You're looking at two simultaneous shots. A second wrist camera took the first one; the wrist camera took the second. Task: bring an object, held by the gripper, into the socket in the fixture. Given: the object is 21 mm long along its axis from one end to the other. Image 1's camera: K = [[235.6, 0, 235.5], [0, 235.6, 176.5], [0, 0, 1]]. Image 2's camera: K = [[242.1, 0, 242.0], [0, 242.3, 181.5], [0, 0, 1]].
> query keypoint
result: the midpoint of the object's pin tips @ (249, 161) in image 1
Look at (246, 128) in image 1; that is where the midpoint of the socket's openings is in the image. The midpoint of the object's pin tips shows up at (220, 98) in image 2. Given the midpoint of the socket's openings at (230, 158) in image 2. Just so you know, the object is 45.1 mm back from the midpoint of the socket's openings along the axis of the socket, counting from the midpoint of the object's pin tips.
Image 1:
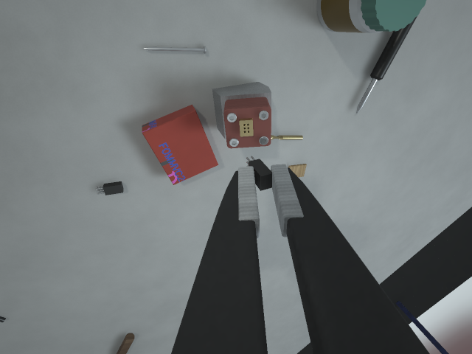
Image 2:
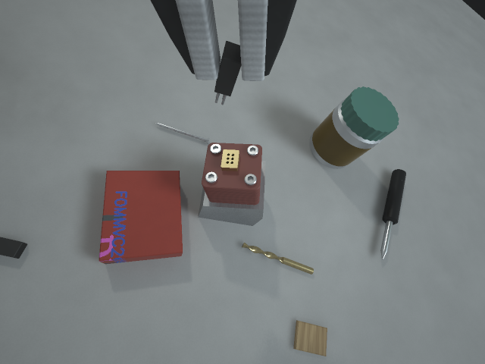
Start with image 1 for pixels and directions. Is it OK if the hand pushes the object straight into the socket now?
Not yet. Tilt the object's tail end 19 degrees to the left, pivoting on its tip. Then slide it straight in.
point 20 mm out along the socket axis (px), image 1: (247, 141)
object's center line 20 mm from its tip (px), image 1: (265, 180)
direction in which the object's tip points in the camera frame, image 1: [-0.33, -0.51, 0.80]
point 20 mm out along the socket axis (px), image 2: (226, 136)
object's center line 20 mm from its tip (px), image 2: (233, 54)
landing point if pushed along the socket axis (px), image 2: (230, 158)
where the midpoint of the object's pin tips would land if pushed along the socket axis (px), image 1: (246, 128)
